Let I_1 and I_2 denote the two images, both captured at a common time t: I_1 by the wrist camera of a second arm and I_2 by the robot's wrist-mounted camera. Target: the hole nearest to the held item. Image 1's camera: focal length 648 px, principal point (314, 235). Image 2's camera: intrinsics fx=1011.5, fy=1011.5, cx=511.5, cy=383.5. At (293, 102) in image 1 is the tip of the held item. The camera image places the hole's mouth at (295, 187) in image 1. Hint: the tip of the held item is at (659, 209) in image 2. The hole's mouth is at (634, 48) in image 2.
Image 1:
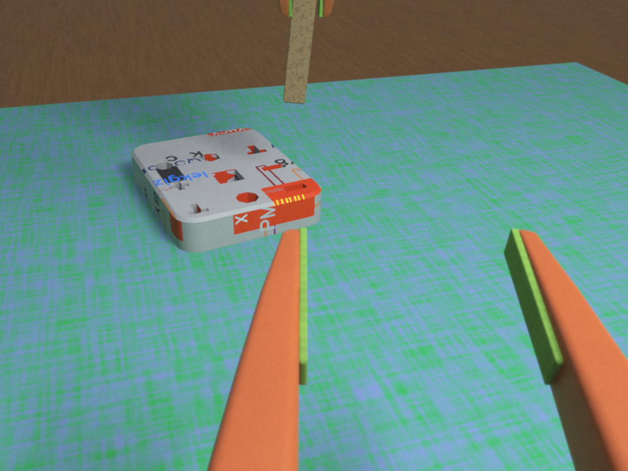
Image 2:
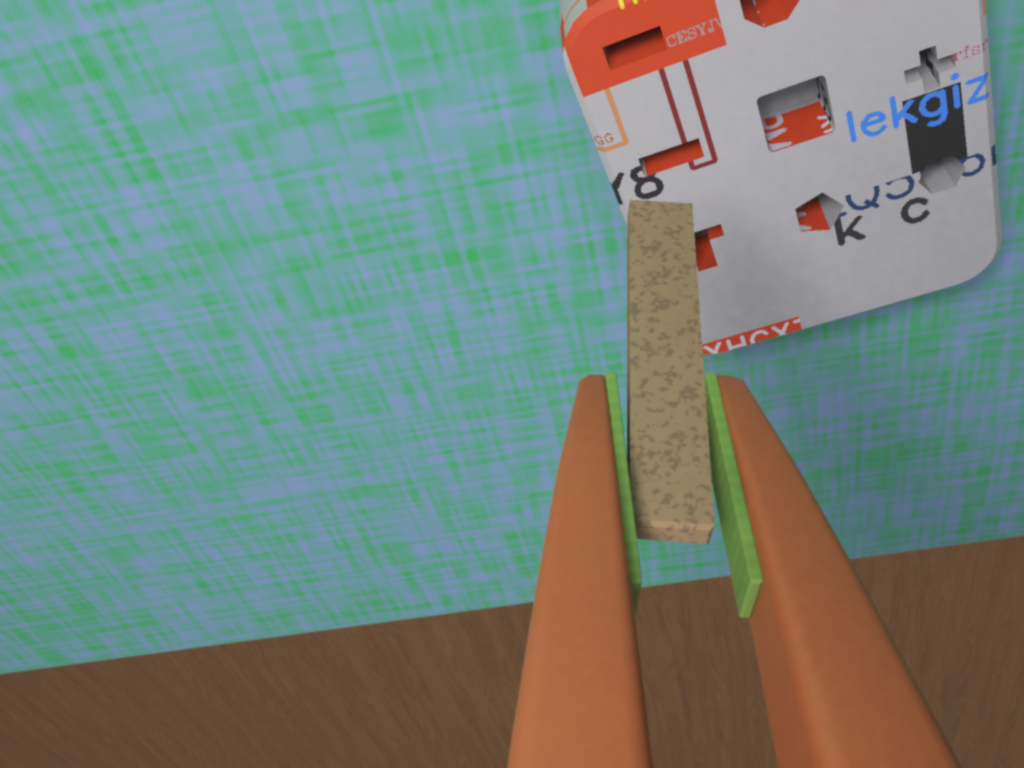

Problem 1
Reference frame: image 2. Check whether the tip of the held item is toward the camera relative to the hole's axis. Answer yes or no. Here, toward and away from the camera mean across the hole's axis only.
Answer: No
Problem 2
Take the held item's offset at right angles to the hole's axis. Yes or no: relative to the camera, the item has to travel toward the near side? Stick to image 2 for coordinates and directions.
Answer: Yes
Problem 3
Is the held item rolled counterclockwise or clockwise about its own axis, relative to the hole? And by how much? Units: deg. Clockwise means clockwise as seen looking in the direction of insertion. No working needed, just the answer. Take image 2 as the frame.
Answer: 23° clockwise
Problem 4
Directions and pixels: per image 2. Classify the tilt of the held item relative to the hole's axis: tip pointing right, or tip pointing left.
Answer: Right
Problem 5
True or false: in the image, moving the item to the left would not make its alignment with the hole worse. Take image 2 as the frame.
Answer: False
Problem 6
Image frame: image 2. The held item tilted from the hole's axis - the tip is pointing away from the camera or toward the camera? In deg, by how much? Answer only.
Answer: 1° toward
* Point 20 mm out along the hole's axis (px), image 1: (295, 149)
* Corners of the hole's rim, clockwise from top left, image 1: (282, 187), (302, 183), (307, 187), (287, 191)
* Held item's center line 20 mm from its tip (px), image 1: (298, 59)
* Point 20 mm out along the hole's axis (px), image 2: (647, 103)
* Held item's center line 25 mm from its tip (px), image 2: (662, 316)
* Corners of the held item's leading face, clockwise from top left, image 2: (632, 200), (688, 203), (685, 217), (630, 214)
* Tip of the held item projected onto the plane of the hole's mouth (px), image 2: (633, 84)
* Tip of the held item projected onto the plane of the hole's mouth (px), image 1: (293, 180)
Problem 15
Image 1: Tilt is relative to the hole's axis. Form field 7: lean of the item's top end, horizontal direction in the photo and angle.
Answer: Right, 5°
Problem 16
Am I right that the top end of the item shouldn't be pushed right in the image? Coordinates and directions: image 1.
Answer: Yes
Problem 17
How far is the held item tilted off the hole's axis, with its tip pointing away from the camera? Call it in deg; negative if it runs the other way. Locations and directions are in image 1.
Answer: -3
